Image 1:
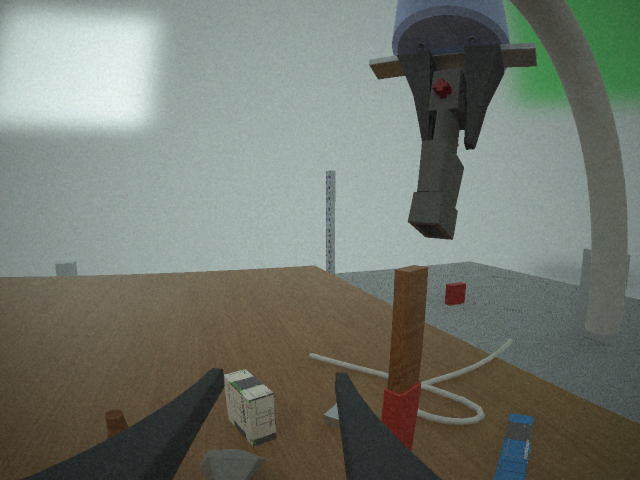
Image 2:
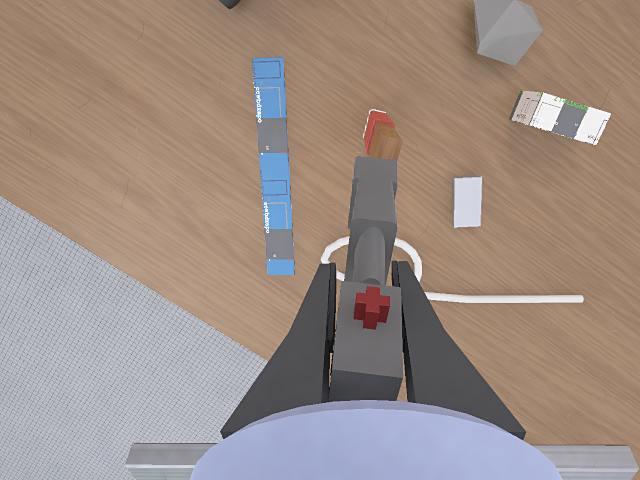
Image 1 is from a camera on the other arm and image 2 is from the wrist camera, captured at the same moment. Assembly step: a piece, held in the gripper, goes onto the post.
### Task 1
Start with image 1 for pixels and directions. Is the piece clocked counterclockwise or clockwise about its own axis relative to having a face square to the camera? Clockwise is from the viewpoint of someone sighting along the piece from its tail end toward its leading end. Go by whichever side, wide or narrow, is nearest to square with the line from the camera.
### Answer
clockwise
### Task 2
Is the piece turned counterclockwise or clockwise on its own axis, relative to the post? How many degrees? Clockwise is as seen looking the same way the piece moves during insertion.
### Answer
8° counterclockwise
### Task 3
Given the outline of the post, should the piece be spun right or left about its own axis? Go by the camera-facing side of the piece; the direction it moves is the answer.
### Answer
left
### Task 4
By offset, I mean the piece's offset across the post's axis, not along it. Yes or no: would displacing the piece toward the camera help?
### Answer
Yes
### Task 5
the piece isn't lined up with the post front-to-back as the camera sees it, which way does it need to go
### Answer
forward, toward the camera
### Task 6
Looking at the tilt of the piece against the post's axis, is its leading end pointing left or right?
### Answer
left
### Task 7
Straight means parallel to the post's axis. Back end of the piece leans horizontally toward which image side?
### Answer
Right
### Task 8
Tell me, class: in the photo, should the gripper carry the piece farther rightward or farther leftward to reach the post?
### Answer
It should carry it farther leftward.
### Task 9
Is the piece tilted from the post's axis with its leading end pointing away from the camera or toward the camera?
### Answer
toward
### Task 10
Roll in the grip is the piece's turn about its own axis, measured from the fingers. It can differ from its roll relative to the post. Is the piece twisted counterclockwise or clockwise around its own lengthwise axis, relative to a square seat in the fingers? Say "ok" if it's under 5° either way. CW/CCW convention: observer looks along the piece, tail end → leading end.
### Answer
clockwise
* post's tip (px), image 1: [411, 268]
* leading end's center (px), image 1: [431, 231]
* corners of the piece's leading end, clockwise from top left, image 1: [406, 221], [438, 223], [453, 240], [425, 237]
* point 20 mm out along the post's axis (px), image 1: [413, 229]
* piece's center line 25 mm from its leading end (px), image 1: [439, 187]
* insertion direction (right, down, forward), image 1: [0.00, 0.99, 0.10]
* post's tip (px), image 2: [387, 157]
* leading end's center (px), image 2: [372, 183]
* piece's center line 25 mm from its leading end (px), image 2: [370, 220]
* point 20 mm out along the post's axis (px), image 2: [390, 165]
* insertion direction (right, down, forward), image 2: [0.07, -0.32, 0.94]
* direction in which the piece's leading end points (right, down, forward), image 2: [0.11, -0.66, 0.75]
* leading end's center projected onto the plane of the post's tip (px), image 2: [371, 175]
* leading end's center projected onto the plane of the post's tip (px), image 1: [429, 267]
